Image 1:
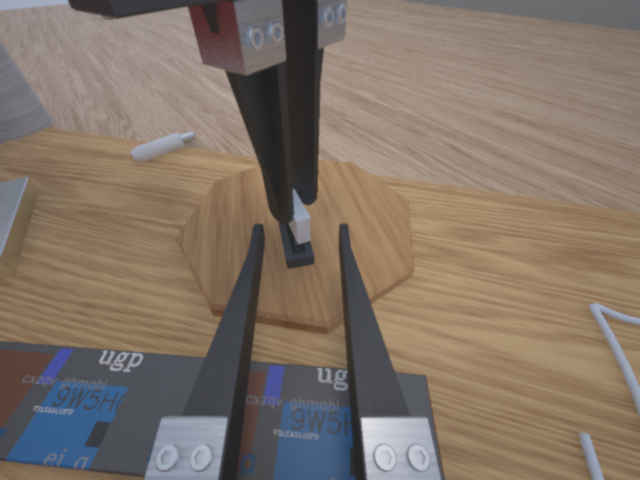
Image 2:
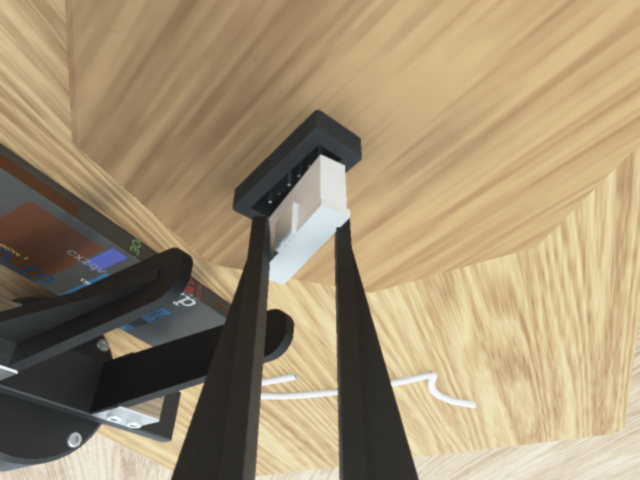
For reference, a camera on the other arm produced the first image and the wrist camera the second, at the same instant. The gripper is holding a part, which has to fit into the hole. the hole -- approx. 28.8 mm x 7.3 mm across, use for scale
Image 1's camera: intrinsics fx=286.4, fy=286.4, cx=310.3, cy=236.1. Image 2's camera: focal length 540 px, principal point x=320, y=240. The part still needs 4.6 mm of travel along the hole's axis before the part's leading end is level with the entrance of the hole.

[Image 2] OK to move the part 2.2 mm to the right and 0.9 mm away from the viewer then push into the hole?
No. That move goes the wrong way. Roll the part 8.6° clockwise, as seen from its tail end. Move the part 2.2 mm to the left and 0.9 mm away from the viewer. Then slide it straight in.
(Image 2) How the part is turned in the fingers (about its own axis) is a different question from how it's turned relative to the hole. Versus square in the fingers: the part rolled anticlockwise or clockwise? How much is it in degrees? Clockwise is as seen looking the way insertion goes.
clockwise, 31.4°
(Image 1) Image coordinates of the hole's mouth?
x=294, y=234
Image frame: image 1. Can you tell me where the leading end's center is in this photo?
x=295, y=225
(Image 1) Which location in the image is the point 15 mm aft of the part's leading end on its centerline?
x=293, y=204
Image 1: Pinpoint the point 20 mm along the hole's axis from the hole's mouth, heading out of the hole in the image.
x=292, y=206
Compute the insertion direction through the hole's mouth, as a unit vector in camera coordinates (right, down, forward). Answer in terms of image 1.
[0.02, 0.69, 0.72]
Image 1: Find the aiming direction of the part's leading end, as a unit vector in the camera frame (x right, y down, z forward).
[0.02, 0.69, 0.72]
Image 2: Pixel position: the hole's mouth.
x=293, y=184
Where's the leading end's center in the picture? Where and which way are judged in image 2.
x=302, y=195
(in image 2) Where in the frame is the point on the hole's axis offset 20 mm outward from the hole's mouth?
x=291, y=245
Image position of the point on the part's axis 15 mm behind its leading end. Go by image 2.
x=301, y=242
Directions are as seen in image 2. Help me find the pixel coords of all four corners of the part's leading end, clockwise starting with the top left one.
x=320, y=153, x=344, y=164, x=287, y=231, x=264, y=222
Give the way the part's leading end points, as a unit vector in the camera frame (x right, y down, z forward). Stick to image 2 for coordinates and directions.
[0.00, -0.77, 0.63]
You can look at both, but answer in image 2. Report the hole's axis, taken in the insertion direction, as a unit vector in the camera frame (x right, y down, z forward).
[0.00, -0.77, 0.63]
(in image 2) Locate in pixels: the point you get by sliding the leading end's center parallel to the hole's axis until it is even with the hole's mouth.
x=302, y=182
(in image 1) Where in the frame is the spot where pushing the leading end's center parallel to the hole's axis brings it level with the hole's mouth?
x=296, y=231
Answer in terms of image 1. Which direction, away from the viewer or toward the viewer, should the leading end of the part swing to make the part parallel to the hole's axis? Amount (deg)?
0.0°
